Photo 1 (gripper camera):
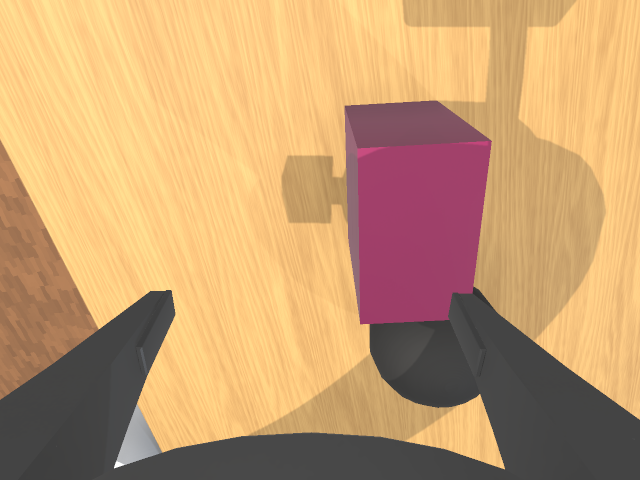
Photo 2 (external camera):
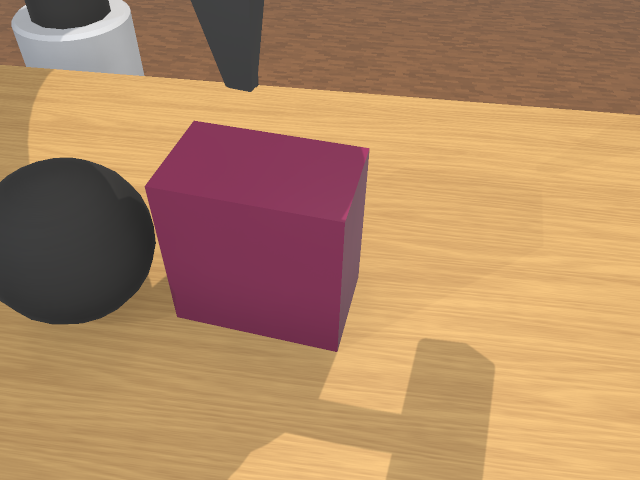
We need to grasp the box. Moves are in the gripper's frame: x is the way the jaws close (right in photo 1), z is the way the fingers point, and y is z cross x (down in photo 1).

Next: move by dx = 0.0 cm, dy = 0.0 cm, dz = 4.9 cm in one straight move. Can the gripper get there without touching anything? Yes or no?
No

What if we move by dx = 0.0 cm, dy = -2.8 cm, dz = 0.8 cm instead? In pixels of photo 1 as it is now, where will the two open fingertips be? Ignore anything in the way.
[169, 210] and [456, 213]

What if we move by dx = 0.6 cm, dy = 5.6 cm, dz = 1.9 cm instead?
[220, 387] and [431, 389]

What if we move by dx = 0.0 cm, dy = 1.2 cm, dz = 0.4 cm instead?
[182, 325] and [441, 327]
